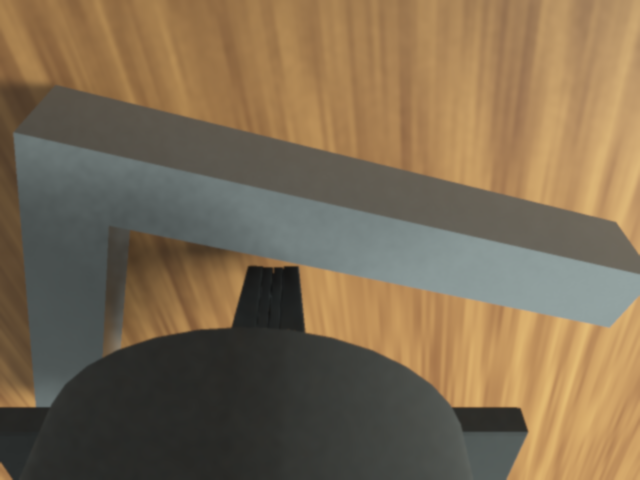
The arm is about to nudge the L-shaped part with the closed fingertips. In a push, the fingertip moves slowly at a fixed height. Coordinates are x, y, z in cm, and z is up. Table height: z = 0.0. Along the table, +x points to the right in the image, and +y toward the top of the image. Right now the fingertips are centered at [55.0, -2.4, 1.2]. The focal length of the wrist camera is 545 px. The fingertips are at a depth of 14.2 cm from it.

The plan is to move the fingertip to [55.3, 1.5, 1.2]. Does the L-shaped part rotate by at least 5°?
Yes
